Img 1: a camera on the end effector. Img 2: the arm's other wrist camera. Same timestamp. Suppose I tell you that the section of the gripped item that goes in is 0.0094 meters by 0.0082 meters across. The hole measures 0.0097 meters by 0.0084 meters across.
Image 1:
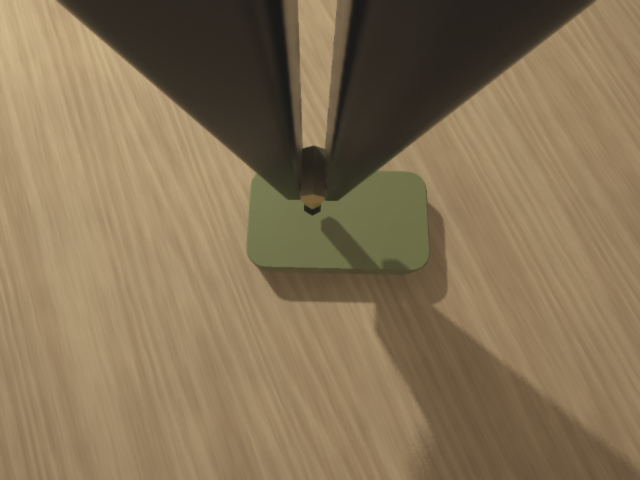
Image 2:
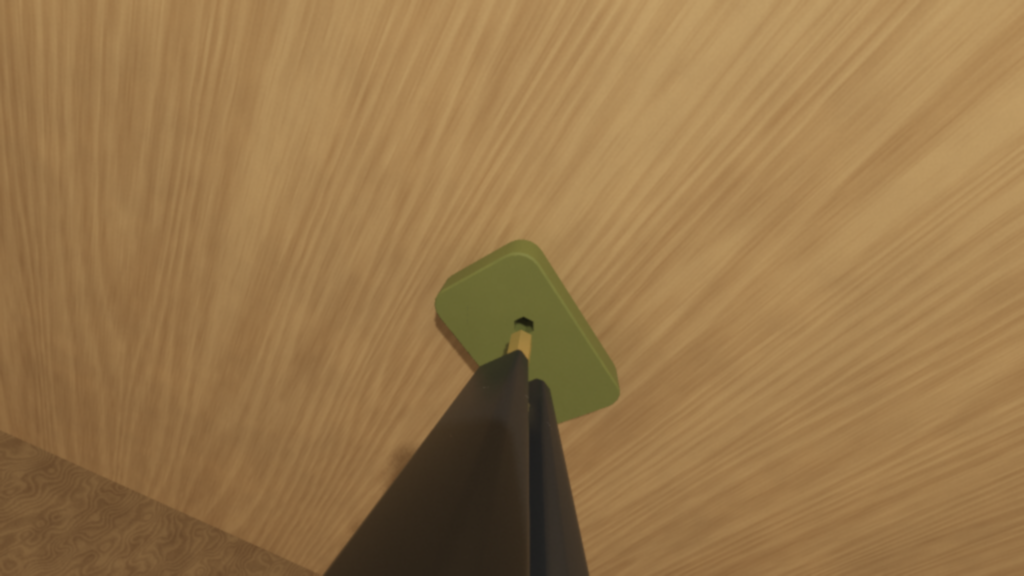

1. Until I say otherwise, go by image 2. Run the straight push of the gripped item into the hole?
Yes. It's lined up and straight, so slide it straight in.
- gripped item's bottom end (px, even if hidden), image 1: [312, 200]
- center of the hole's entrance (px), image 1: [312, 206]
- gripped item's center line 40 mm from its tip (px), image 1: [313, 161]
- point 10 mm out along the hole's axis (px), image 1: [312, 199]
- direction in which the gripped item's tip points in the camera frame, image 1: [-0.03, 0.22, 0.98]
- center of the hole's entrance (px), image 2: [523, 325]
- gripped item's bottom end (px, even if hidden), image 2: [521, 338]
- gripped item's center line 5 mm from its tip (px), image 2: [520, 345]
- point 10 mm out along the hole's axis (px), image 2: [521, 339]
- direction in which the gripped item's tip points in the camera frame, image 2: [0.12, -0.47, 0.88]
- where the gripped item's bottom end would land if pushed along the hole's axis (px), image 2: [524, 325]
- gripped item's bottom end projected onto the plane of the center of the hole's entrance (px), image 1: [312, 206]
